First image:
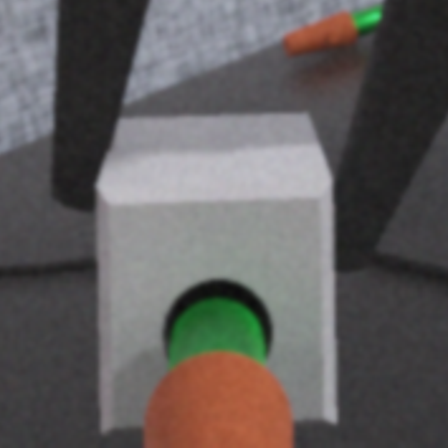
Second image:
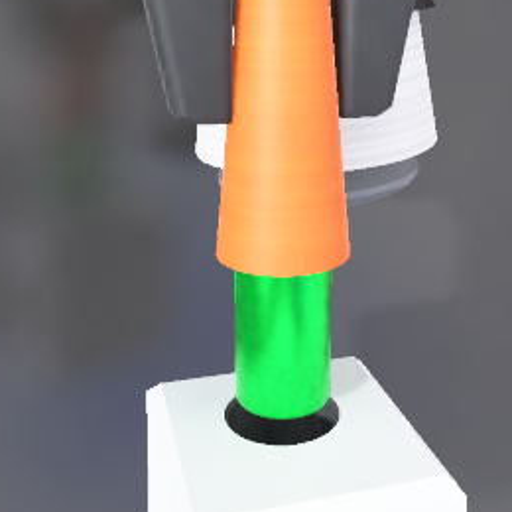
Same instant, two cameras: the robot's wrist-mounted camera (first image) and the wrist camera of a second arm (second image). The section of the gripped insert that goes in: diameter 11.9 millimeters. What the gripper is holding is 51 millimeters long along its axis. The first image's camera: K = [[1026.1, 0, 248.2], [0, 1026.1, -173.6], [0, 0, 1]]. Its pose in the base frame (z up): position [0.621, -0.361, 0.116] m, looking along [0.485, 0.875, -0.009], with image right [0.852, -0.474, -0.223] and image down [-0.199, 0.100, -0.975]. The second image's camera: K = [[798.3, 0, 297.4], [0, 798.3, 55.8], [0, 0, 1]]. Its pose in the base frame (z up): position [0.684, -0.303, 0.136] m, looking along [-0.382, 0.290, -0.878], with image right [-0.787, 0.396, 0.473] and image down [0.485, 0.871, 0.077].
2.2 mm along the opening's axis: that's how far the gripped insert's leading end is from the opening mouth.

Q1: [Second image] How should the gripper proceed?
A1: It's lined up and straight, so guide it straight in.
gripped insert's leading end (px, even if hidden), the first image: (216, 343)
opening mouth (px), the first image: (217, 334)
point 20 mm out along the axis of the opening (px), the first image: (220, 422)
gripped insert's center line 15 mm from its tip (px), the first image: (218, 409)
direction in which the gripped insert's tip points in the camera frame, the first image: [-0.04, 0.01, 1.00]
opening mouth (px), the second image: (282, 412)
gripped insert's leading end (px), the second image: (283, 394)
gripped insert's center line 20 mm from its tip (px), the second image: (283, 238)
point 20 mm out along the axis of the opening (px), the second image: (281, 256)
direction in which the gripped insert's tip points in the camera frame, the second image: [0.00, 1.00, 0.09]
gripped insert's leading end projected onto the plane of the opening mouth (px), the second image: (283, 411)
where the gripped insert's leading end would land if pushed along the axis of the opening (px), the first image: (216, 335)
